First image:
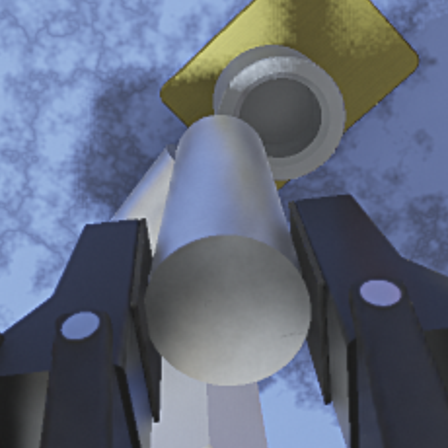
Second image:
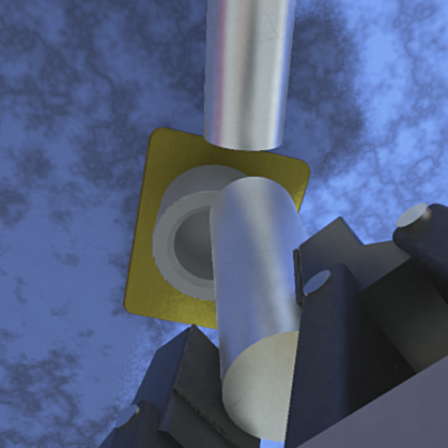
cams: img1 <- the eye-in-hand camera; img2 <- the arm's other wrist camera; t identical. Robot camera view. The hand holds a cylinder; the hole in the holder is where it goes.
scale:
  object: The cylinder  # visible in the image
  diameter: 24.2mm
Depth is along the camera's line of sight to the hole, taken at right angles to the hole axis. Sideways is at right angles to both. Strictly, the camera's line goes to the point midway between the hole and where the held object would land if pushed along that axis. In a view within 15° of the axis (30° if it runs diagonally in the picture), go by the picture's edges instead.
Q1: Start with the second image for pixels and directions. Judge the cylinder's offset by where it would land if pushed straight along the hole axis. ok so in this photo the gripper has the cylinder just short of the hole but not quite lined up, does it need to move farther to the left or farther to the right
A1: farther to the left
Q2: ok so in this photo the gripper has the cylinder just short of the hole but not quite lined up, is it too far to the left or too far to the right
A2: too far to the right
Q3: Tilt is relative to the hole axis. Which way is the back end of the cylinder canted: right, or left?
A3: It's canted right.
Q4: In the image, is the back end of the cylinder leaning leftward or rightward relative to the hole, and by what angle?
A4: Rightward, 3.1°
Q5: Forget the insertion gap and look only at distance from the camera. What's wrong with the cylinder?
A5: Too close to the camera.
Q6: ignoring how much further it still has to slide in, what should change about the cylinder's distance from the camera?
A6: make it farther
